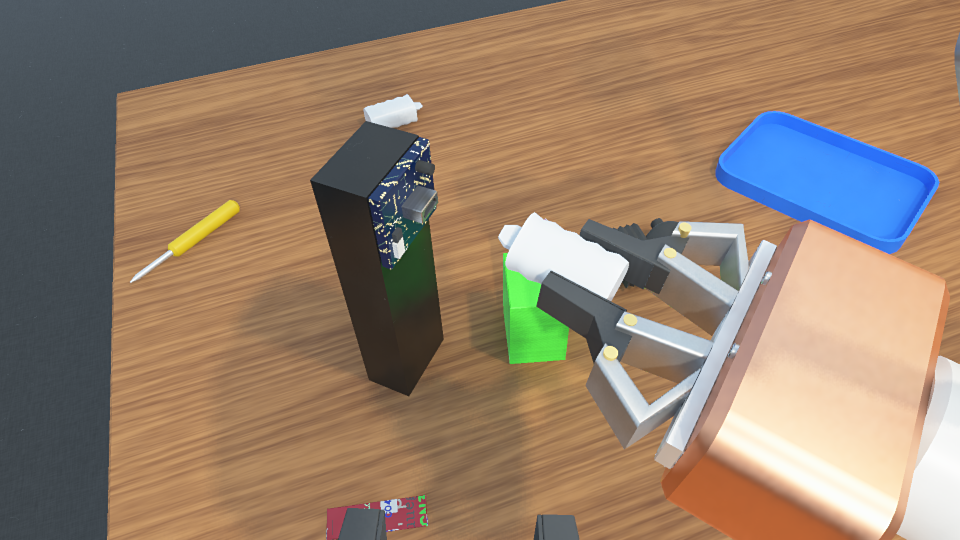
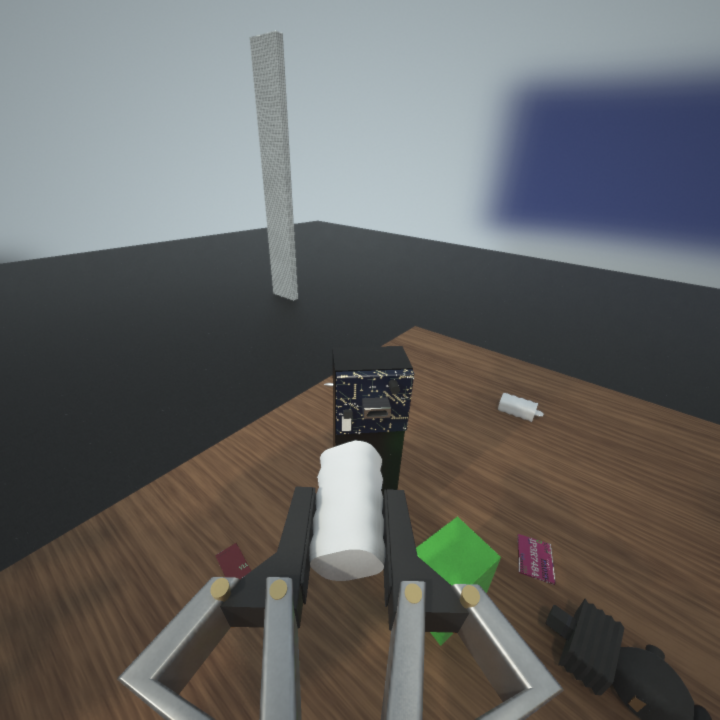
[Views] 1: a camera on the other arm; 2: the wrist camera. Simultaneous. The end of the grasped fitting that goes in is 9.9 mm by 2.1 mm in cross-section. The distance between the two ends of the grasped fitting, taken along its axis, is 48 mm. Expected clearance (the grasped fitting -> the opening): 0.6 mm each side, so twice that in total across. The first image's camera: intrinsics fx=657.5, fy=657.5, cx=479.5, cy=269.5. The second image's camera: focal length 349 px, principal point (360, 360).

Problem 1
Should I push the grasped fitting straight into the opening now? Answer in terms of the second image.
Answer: No. Swing the grasped fitting's tail end 8° right and 5° to the near side, pivoting on its tip. Twist it 29° clockwise, as seen from its tail end. Move the grasped fitting 14.7 mm right and 23.4 mm to the far side. Then guide it straight in.
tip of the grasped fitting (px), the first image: (501, 231)
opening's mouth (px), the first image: (430, 207)
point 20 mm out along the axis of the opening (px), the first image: (471, 220)
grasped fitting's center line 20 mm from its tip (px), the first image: (547, 254)
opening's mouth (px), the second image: (377, 413)
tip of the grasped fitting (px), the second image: (351, 442)
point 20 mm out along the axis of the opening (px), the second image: (384, 438)
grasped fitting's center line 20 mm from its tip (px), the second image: (350, 485)
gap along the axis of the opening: 42.9 mm
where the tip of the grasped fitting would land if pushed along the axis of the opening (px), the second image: (343, 384)
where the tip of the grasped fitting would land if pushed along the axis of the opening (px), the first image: (403, 200)
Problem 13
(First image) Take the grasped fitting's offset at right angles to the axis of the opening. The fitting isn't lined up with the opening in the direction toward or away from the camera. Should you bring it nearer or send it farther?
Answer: Farther
